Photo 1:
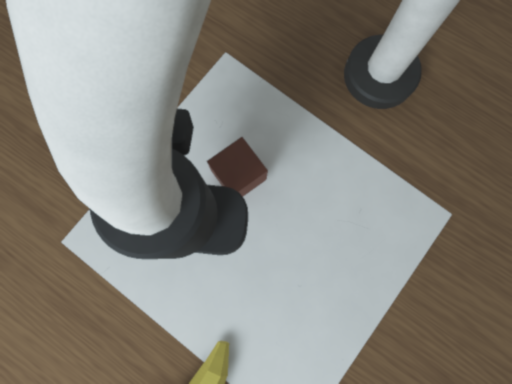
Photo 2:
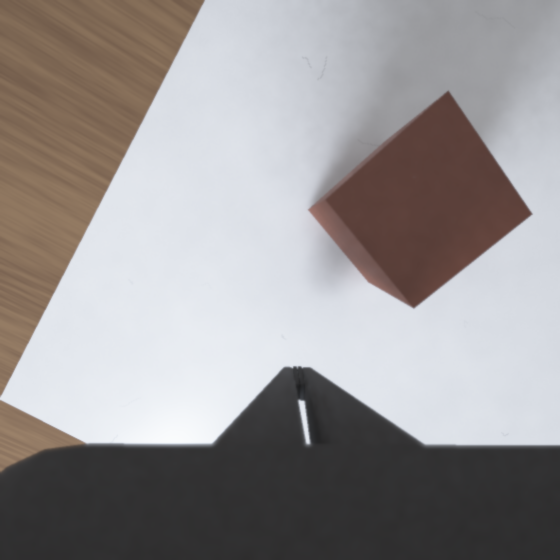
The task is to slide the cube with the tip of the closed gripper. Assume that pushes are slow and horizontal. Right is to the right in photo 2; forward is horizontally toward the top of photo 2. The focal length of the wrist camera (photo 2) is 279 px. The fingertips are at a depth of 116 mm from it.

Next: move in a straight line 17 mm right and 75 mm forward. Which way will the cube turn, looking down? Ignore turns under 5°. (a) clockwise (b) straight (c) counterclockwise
a
